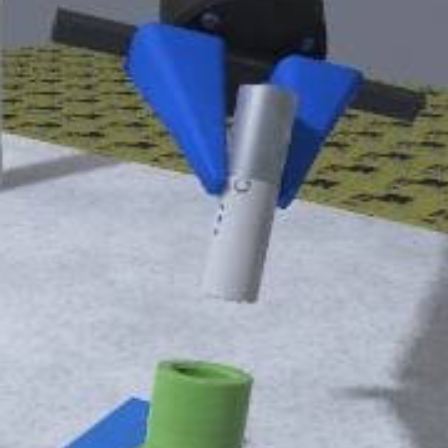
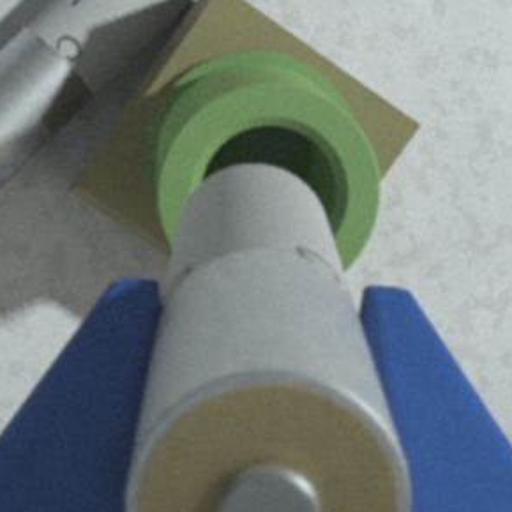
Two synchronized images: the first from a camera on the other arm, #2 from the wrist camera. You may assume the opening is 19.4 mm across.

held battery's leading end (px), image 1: [228, 297]
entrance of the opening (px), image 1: [204, 371]
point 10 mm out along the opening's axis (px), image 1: [208, 341]
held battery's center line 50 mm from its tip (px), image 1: [259, 139]
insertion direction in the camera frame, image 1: [-0.11, 0.97, 0.23]
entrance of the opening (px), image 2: [269, 195]
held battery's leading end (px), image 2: [252, 238]
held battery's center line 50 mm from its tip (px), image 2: [262, 411]
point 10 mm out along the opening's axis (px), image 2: [276, 210]
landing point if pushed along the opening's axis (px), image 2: [239, 195]
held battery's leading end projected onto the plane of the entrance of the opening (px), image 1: [216, 371]

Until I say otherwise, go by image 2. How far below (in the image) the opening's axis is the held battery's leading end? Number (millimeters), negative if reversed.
0.0

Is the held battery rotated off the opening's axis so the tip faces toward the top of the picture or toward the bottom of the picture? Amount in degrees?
up, 1°

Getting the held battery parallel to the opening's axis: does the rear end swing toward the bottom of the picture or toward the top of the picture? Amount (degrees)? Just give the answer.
up, 1°

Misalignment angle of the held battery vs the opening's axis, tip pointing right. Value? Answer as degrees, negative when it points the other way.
+3

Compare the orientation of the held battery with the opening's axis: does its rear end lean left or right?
left

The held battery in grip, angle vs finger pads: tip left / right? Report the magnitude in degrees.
left, 1°

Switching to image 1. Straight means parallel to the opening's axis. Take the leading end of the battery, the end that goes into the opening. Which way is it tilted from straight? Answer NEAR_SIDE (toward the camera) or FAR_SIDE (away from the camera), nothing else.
NEAR_SIDE

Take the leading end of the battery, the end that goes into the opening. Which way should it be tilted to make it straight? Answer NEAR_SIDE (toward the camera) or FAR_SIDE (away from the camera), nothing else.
FAR_SIDE
